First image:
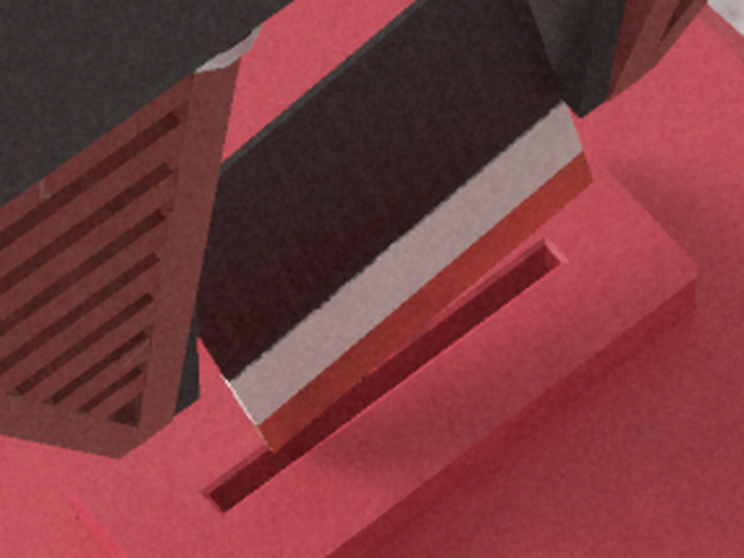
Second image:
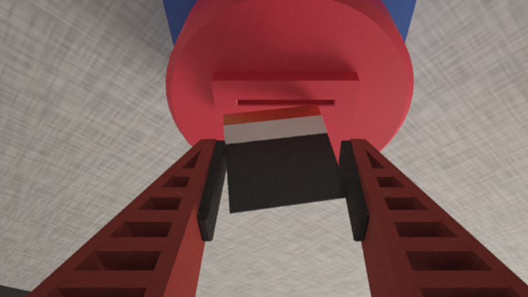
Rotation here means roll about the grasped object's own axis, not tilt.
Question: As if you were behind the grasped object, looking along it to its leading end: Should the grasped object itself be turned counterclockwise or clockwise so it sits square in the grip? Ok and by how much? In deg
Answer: Counterclockwise, 0.3°
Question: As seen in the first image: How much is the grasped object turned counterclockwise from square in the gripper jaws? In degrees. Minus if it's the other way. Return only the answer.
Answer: -0.3
